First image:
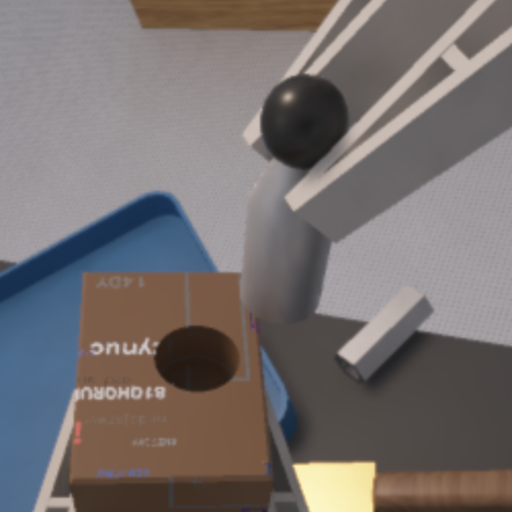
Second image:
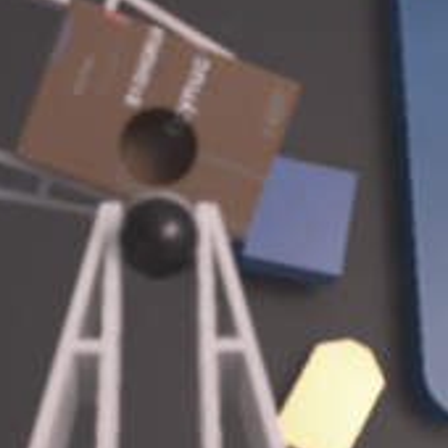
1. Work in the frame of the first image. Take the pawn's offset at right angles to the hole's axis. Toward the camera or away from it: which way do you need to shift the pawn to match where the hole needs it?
Toward
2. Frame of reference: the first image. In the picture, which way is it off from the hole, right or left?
right
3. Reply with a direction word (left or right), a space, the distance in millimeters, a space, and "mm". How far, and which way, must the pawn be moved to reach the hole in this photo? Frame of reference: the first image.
left 12 mm
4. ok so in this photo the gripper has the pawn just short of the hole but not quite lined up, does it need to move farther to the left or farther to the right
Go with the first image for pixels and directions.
farther to the left
